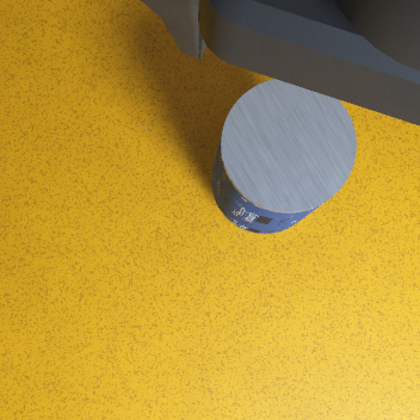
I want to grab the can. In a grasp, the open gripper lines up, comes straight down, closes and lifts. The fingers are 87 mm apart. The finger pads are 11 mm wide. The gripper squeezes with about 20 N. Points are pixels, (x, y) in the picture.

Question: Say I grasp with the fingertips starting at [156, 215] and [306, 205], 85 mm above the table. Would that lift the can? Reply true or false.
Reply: false
